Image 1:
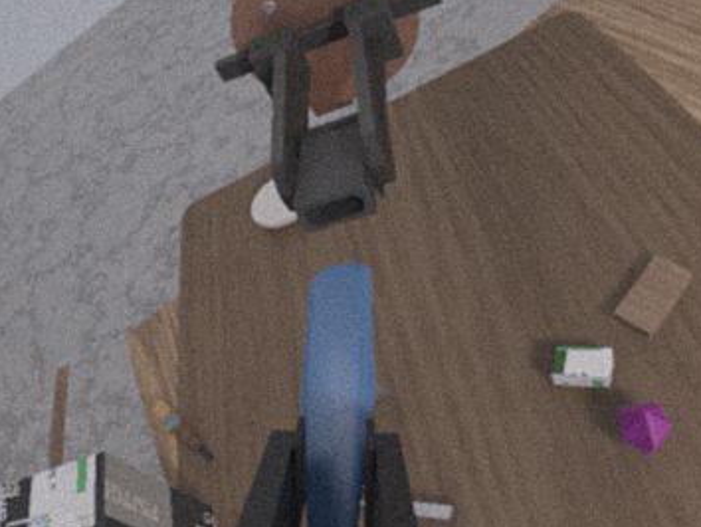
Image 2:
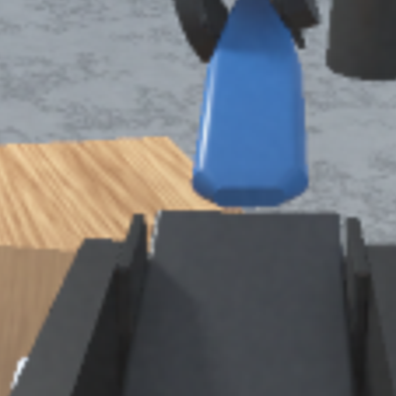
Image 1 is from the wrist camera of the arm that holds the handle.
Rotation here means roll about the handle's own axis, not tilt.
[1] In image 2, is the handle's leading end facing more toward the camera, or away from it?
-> Toward
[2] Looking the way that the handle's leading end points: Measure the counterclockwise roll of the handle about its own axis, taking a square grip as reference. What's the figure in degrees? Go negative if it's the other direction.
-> +20
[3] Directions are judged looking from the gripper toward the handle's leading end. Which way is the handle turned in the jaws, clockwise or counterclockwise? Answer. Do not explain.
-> Counterclockwise
